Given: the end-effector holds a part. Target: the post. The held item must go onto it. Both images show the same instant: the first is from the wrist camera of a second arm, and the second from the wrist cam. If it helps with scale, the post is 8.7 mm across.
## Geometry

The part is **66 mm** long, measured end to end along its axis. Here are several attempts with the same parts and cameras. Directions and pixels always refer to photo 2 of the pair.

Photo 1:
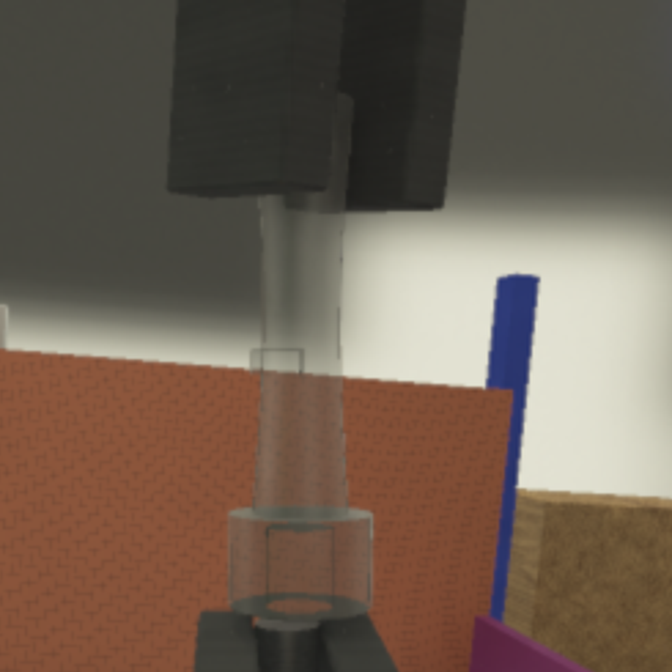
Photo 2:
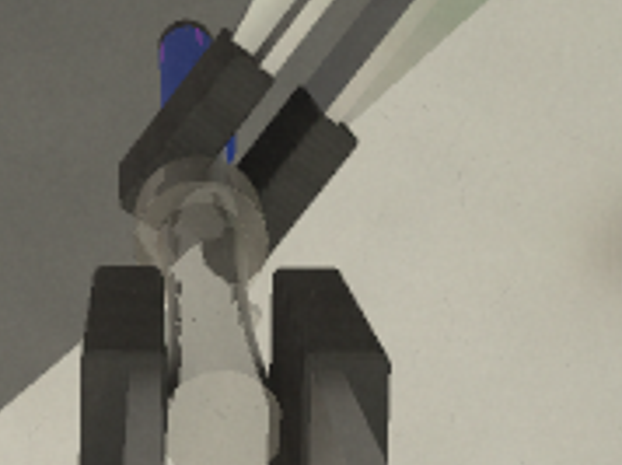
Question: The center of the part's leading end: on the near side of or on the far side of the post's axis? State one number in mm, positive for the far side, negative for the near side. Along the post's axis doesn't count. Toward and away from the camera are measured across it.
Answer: -0.7

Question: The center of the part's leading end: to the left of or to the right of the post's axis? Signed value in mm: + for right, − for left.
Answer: -1.7

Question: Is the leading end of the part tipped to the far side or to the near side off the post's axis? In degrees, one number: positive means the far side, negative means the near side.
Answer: 0

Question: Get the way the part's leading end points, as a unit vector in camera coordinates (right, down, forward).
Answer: [-0.02, -0.25, 0.97]

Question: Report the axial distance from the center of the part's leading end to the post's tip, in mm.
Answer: 2.2

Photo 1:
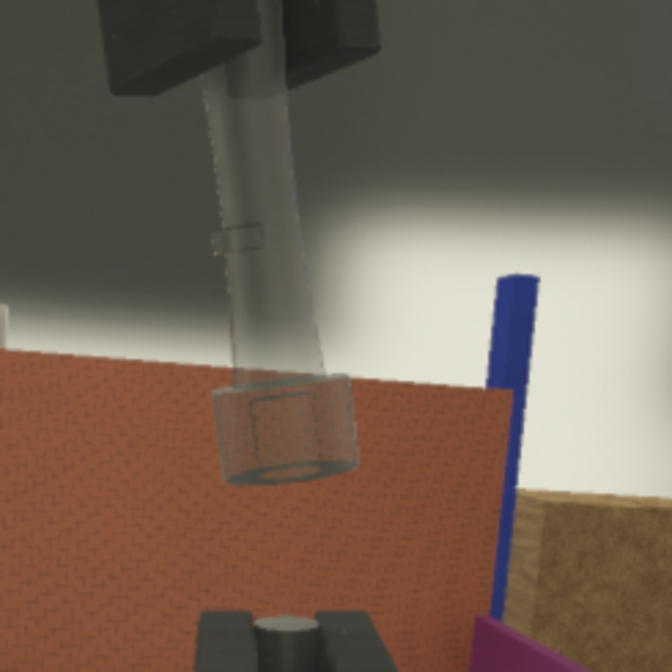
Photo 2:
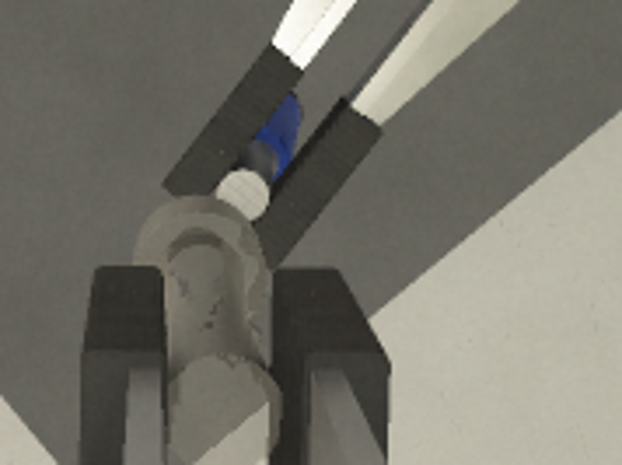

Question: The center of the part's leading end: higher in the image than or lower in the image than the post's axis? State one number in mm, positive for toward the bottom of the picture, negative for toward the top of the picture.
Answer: 5.9

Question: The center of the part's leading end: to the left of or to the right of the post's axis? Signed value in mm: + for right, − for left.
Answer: -5.6

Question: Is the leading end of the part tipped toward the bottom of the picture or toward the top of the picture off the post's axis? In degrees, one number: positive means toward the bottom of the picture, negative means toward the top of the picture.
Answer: -1

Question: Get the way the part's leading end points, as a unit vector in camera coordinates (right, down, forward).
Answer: [-0.02, -0.13, 0.99]

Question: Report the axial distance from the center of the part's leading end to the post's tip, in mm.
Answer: 19.7

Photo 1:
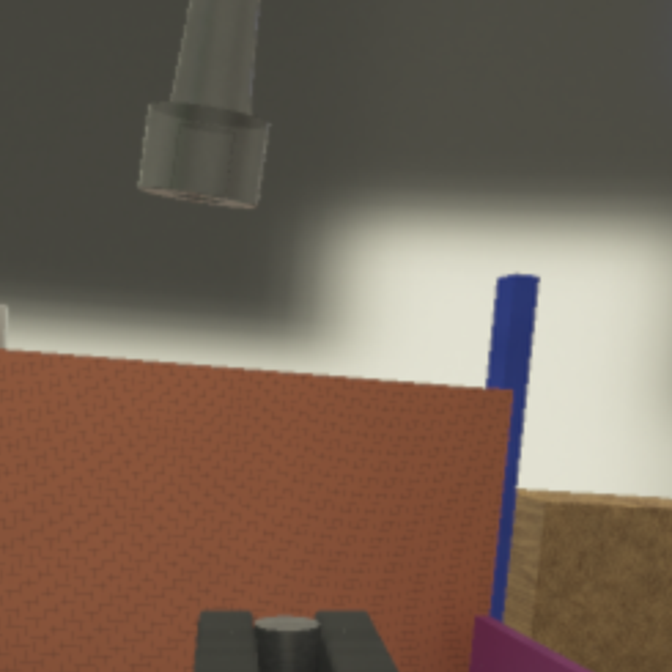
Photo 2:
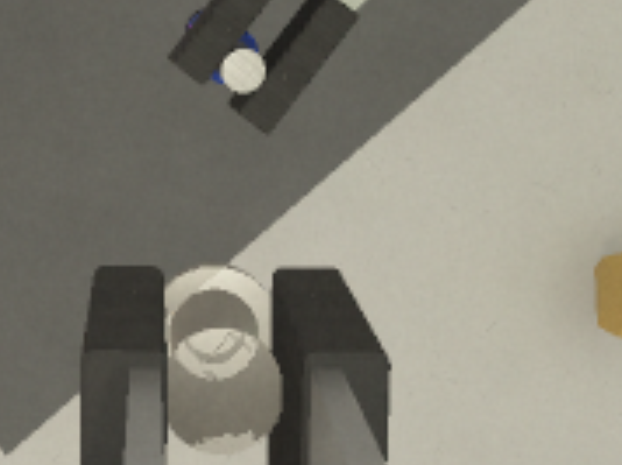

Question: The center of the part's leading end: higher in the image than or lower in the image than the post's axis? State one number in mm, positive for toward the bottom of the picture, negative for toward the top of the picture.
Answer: 33.3

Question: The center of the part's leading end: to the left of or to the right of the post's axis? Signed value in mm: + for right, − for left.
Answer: -9.7

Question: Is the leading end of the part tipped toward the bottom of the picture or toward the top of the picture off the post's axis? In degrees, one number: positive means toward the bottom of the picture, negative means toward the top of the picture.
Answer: 11

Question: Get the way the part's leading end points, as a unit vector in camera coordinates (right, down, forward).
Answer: [0.02, 0.06, 1.00]

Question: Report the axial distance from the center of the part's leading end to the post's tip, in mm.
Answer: 61.8

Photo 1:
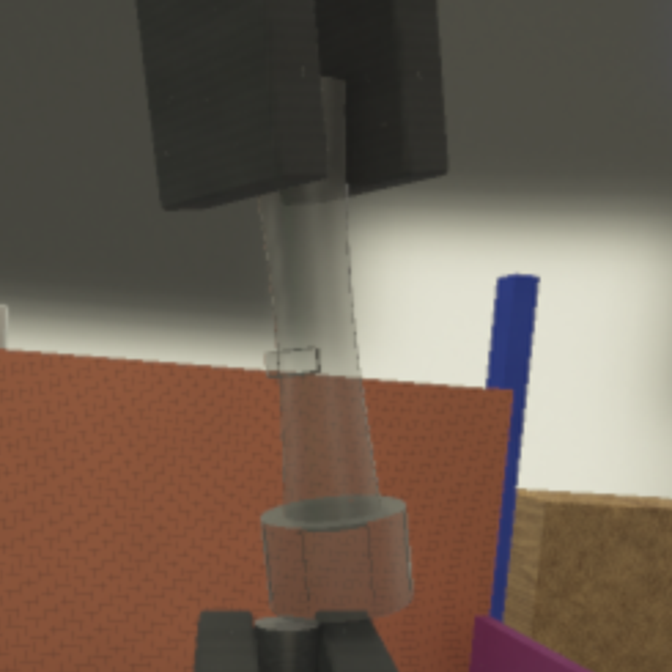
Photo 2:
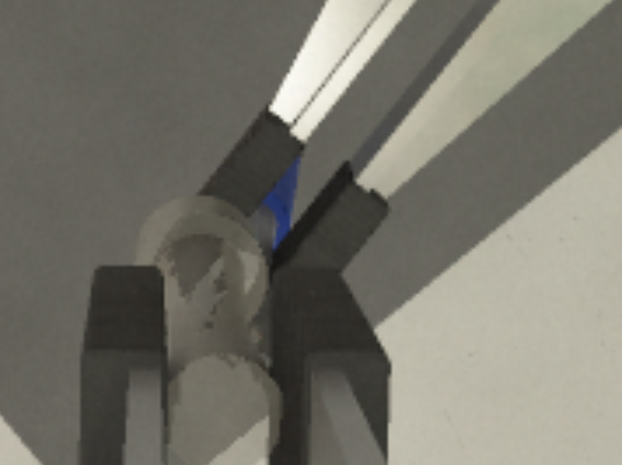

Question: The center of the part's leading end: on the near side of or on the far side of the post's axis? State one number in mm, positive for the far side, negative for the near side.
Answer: -1.9

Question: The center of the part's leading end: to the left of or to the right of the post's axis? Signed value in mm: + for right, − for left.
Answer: -7.1

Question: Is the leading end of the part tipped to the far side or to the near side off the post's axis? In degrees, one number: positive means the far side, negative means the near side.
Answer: 3

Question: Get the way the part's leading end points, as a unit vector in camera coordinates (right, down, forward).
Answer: [-0.02, -0.13, 0.99]

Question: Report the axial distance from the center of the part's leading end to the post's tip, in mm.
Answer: 2.8

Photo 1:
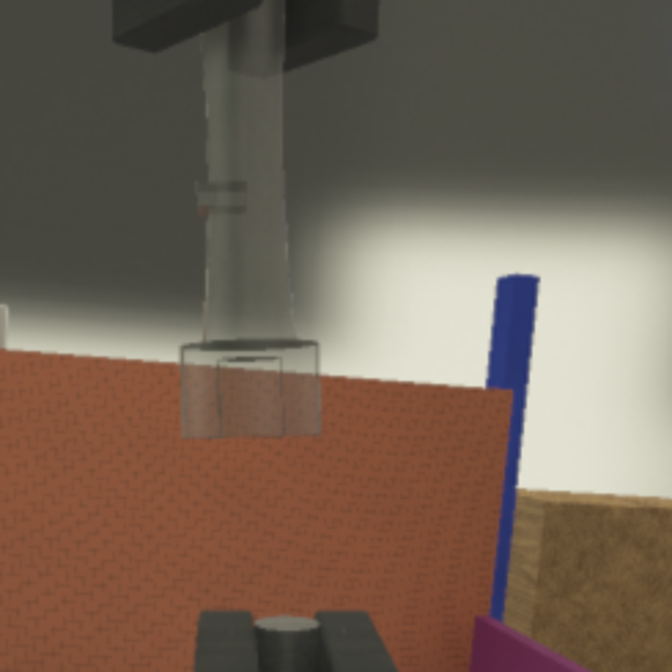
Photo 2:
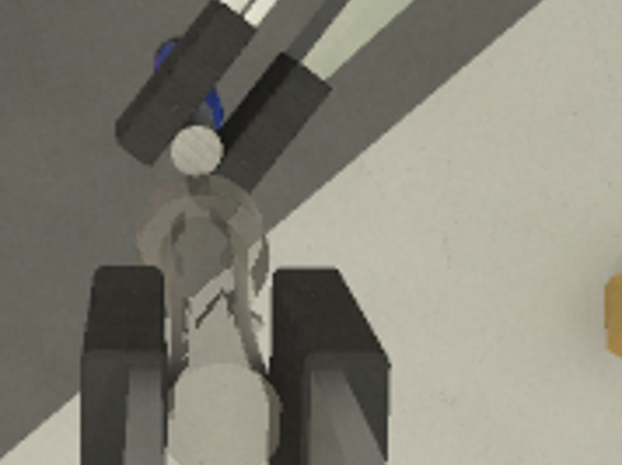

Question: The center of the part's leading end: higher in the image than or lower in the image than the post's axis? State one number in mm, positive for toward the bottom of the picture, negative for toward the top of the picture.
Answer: 8.0

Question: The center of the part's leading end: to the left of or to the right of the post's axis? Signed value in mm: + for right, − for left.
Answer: -0.4

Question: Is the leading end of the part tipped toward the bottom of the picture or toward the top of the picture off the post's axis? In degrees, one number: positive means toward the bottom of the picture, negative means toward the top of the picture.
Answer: -3

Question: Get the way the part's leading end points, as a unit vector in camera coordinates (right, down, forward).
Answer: [-0.01, -0.20, 0.98]

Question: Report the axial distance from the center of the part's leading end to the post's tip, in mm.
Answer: 24.7

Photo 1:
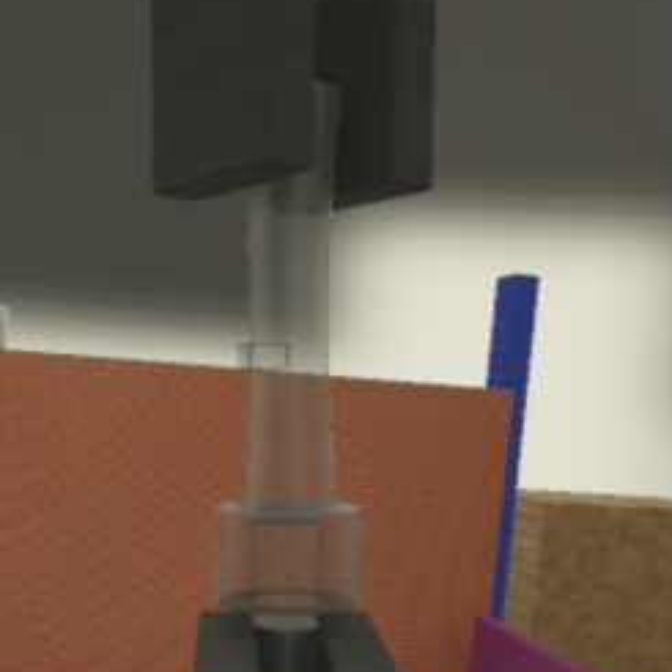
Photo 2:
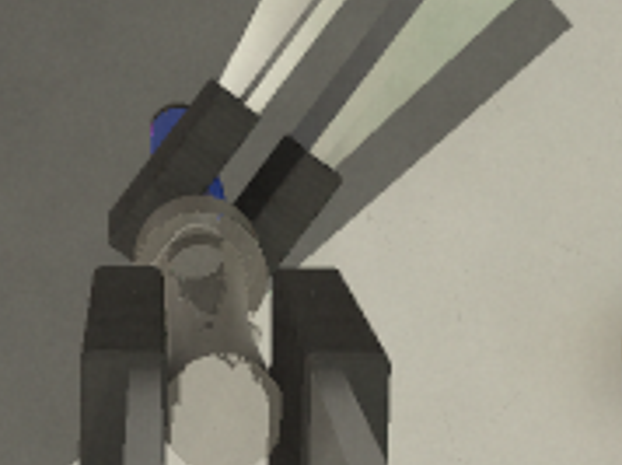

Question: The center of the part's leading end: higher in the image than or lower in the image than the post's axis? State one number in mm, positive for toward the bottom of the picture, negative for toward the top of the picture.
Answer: 0.0

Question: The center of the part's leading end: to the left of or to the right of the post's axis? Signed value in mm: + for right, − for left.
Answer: 0.0

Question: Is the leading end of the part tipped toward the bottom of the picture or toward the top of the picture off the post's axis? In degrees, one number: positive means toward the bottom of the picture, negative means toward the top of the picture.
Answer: 0

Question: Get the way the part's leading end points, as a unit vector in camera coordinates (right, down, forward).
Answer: [-0.02, -0.13, 0.99]

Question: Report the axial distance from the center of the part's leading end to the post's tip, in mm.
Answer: 3.1
